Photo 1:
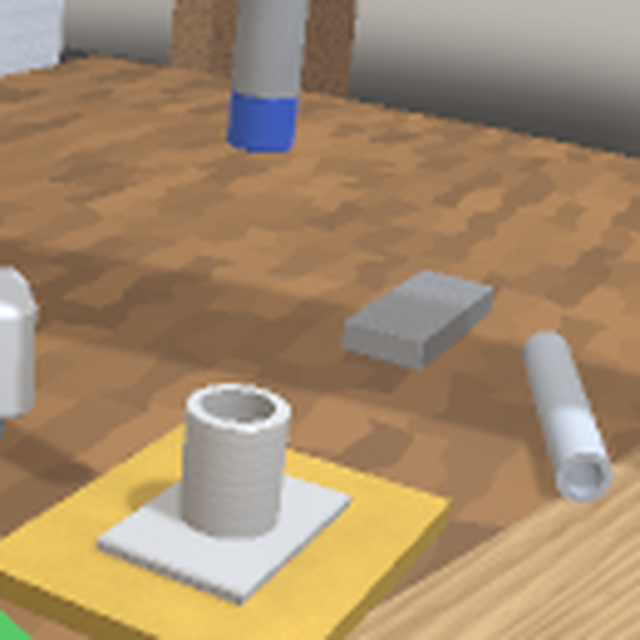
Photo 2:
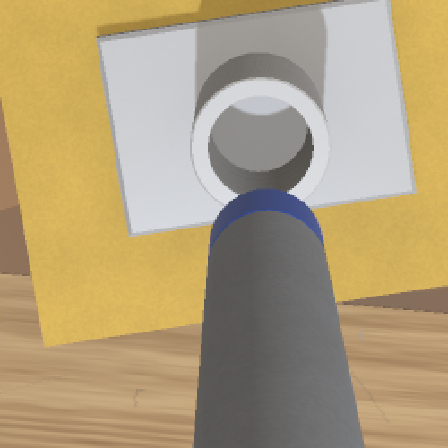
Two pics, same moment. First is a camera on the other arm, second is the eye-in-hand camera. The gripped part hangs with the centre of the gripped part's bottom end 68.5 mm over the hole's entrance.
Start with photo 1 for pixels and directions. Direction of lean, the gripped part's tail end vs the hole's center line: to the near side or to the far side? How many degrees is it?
0°
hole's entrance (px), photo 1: (238,405)
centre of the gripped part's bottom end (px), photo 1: (259,146)
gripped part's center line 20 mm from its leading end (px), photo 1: (267,65)
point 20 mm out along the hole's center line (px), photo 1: (244,333)
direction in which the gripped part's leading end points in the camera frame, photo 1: [-0.10, 0.93, 0.34]
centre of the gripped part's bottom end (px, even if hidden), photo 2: (266,242)
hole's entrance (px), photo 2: (260,147)
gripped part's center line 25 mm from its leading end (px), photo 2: (269,296)
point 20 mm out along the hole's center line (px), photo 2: (261,171)
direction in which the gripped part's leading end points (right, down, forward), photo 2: [-0.03, -0.12, 0.99]
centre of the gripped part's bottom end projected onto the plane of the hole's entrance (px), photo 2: (260,143)
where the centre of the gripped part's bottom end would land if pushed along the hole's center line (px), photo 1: (235,404)
